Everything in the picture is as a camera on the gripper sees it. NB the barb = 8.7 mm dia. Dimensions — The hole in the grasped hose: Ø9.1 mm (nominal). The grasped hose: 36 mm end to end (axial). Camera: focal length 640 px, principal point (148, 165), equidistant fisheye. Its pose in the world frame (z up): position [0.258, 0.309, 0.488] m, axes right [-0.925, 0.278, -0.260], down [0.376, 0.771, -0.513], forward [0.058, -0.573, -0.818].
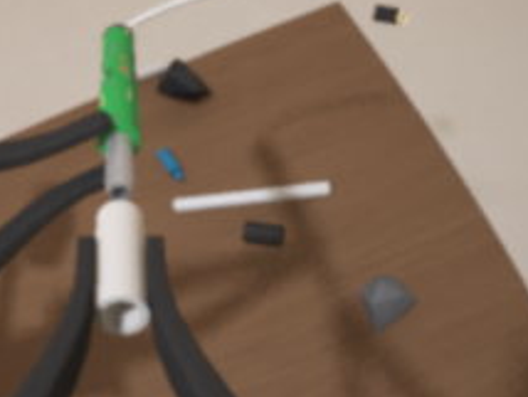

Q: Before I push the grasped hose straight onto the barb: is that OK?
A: Yes. It's lined up and straight, so push it straight on.
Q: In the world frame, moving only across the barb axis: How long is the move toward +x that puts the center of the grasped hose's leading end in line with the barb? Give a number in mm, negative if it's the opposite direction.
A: 0.0
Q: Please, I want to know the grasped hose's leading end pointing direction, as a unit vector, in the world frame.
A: [-0.11, -0.90, -0.42]
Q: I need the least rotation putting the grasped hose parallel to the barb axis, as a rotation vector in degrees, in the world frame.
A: [0, 0, 0]
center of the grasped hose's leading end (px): (120, 219)
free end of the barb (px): (119, 193)
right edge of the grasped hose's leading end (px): (143, 218)
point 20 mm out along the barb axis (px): (120, 237)
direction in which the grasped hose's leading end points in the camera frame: [-0.04, -0.52, 0.85]
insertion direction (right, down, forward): [-0.04, -0.52, 0.85]
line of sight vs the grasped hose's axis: 36°
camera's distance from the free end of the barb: 18.1 cm
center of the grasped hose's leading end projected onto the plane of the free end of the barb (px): (119, 193)
